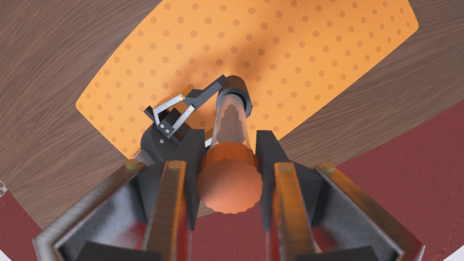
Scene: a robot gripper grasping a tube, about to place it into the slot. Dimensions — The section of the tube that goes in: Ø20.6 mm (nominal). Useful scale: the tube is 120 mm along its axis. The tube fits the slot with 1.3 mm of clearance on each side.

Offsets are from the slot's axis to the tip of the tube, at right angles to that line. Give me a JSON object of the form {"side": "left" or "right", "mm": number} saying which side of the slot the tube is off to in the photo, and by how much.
{"side": "left", "mm": 2.1}
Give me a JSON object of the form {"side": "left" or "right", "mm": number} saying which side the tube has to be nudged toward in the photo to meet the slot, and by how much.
{"side": "right", "mm": 2.1}
